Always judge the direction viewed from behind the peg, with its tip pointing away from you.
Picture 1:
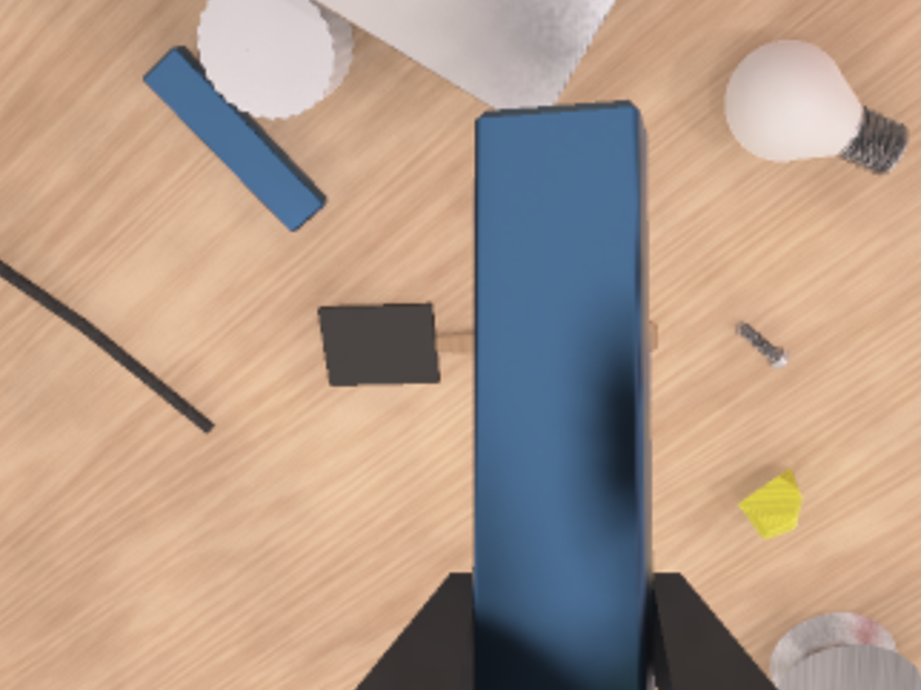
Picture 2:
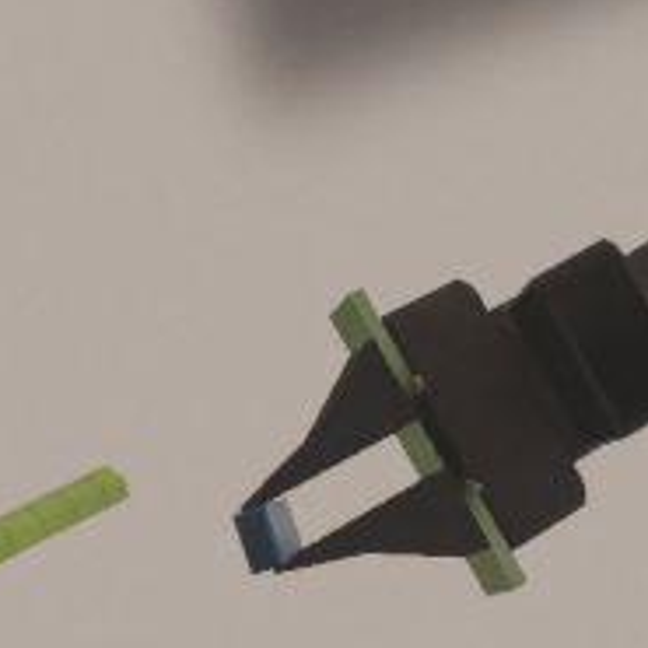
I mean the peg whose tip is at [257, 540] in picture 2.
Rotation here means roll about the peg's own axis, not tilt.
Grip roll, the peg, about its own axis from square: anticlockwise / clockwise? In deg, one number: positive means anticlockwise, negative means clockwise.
+10.9
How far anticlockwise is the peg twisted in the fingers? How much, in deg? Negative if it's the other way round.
+10.9
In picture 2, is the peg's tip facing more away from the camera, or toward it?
Toward
